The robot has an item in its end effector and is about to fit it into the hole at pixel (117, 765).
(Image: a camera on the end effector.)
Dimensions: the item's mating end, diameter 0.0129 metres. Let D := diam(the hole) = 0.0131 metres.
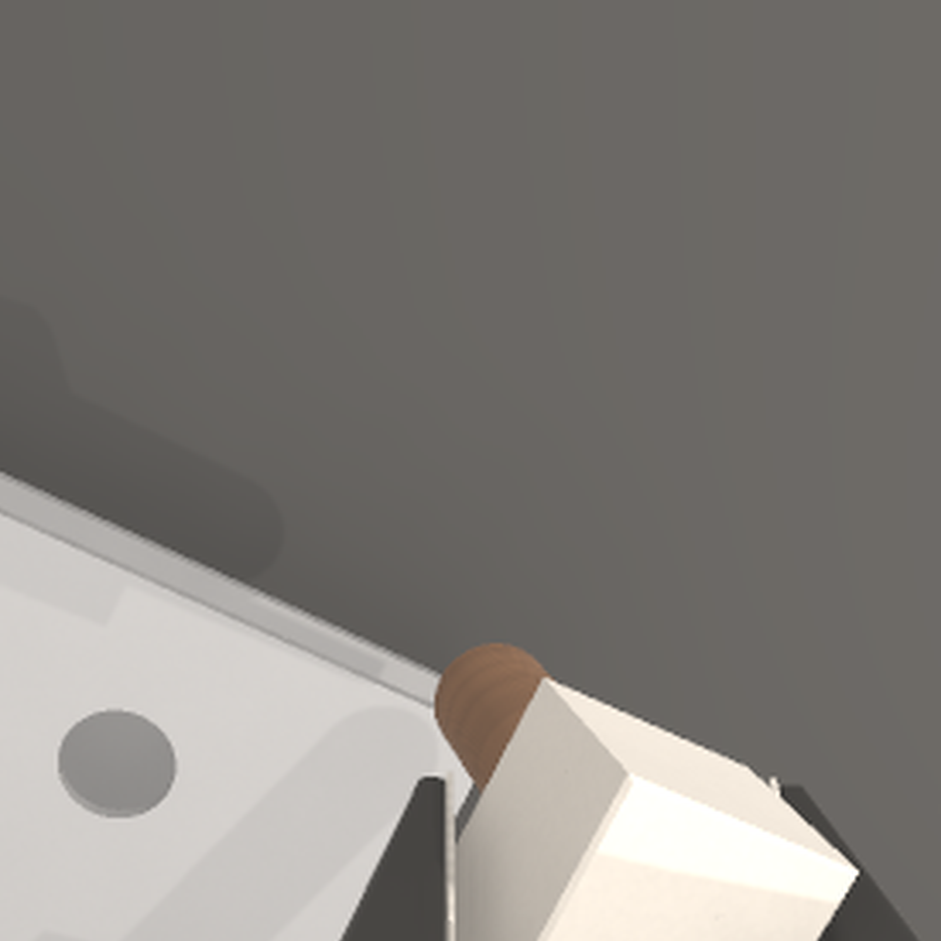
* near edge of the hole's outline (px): (110, 710)
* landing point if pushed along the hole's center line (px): (478, 668)
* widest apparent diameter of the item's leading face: 119 px
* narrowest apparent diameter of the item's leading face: 109 px
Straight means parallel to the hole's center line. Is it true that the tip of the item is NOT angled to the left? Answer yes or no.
no
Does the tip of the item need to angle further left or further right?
Further right
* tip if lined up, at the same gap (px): (109, 803)
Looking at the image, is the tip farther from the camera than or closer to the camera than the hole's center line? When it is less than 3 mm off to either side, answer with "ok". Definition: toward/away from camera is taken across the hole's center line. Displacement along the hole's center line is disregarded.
closer
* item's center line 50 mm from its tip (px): (642, 898)
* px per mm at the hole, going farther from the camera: 8.3
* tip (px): (492, 701)
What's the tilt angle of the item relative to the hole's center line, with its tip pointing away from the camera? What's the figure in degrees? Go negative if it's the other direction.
0
